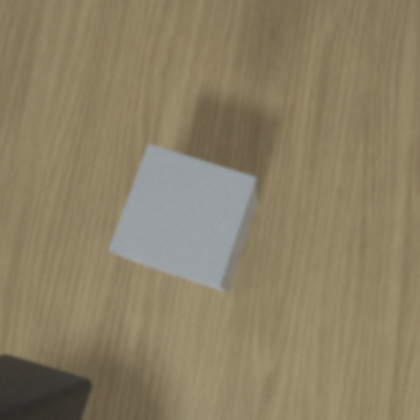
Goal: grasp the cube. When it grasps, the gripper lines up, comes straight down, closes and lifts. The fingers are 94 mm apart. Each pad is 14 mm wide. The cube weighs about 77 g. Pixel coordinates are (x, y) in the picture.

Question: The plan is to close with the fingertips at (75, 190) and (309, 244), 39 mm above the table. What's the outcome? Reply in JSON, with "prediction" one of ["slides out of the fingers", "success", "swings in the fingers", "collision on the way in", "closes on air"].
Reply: {"prediction": "success"}
